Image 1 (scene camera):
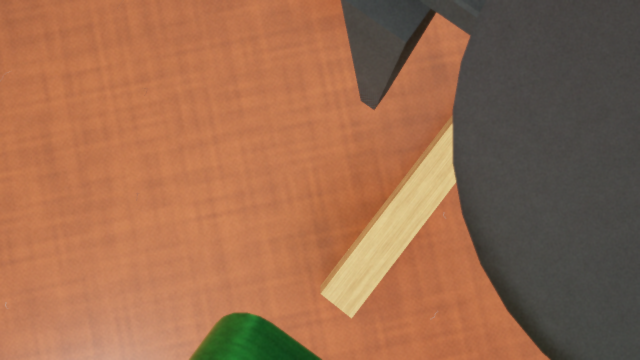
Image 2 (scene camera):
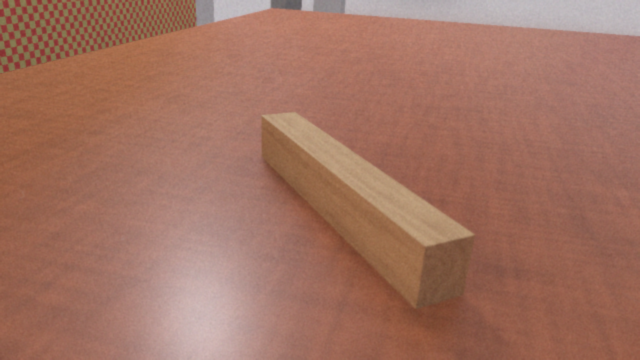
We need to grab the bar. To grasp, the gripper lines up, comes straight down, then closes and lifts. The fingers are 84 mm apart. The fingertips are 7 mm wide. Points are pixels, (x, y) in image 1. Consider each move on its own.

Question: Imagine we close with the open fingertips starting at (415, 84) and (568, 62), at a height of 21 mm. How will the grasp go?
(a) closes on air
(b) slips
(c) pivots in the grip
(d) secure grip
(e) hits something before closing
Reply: b

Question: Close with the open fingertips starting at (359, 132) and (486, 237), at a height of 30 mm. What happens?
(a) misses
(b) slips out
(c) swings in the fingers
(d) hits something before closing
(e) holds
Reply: a

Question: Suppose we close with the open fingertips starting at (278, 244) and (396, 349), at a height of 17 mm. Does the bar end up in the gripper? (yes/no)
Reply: yes

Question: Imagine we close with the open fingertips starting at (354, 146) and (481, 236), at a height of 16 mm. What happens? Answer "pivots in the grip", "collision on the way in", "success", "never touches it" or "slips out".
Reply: success

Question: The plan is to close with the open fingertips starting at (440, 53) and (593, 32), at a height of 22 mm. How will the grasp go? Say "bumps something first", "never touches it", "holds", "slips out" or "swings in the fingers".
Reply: never touches it

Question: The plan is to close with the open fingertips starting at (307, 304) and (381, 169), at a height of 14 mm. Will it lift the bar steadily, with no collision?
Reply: No.

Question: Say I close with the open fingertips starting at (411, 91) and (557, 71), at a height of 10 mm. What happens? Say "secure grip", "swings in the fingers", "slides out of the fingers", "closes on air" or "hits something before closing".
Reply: slides out of the fingers

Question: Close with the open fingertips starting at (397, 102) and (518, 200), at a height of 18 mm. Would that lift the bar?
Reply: Yes.

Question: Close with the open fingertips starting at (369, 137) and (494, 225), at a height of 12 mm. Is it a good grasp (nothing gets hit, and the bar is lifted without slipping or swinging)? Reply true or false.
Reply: true

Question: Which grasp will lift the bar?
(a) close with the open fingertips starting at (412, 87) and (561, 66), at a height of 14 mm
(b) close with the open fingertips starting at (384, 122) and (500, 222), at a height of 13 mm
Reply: (b)
